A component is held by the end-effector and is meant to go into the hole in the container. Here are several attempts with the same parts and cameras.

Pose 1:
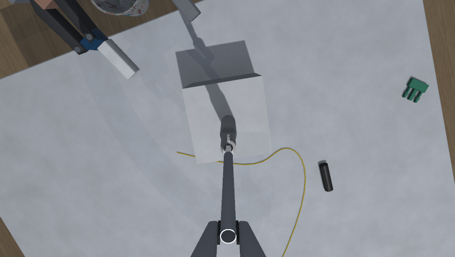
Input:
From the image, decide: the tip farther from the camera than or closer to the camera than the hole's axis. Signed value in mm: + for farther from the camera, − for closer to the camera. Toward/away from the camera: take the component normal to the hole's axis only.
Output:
4

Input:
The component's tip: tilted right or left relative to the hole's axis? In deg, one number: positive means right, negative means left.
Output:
0

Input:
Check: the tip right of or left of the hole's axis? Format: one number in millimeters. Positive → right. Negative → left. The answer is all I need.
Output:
0

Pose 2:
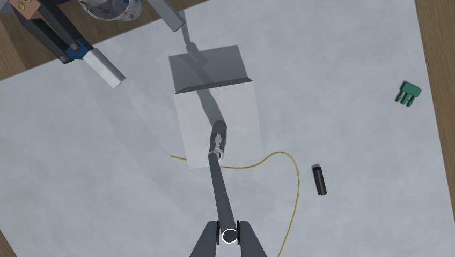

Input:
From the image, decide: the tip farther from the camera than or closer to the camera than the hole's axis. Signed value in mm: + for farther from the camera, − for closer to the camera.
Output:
-2

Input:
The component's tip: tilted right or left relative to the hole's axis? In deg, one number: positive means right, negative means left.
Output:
-7

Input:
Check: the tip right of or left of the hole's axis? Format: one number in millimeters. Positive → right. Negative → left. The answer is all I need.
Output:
-3

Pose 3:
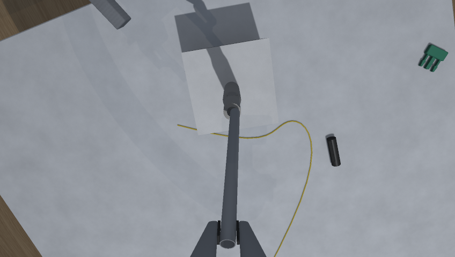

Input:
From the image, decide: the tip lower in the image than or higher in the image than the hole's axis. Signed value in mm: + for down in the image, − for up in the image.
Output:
0

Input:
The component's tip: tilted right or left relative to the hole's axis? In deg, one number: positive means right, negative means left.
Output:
2

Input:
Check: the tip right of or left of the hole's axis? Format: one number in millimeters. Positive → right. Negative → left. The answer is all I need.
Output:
2

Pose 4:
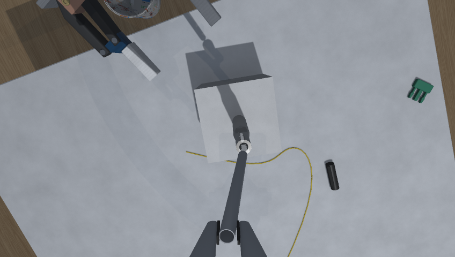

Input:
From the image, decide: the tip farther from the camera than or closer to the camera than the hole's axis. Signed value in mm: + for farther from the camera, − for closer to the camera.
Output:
0

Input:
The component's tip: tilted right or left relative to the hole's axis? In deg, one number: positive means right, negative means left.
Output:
7

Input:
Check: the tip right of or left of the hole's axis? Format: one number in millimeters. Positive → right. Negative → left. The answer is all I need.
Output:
-2

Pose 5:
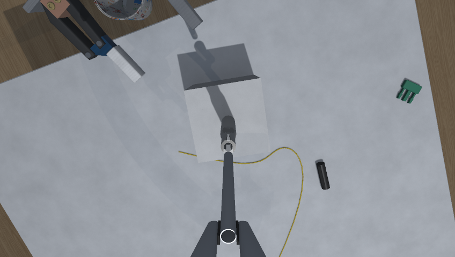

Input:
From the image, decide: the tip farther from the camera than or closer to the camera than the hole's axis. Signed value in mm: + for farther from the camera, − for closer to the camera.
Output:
0

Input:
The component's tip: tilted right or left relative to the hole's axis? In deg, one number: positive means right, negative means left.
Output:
0

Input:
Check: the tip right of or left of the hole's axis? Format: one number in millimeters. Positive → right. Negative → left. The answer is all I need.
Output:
0
